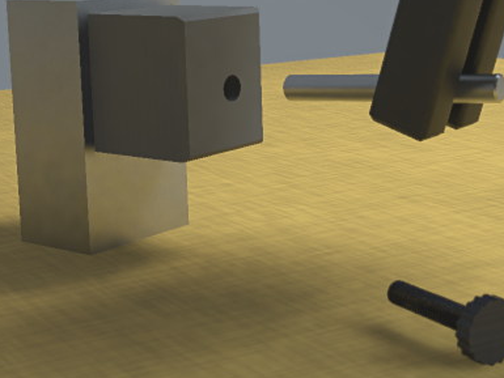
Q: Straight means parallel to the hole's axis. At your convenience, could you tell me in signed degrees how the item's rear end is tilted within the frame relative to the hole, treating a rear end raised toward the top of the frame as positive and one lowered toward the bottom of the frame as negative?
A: +3.3°
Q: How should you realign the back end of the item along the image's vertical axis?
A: Tilt it down
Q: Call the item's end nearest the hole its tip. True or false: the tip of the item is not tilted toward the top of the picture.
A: True
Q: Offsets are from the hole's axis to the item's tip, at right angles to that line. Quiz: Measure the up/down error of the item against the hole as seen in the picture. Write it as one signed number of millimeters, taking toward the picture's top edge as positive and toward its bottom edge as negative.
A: +0.9 mm
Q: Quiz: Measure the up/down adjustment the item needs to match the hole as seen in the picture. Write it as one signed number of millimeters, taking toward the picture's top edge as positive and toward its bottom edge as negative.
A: -0.9 mm
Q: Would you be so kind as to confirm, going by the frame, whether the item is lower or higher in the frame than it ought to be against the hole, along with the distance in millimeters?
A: Higher, 0.9 mm
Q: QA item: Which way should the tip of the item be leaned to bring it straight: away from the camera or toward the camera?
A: The tip should be leaned 1.8° away from the camera.
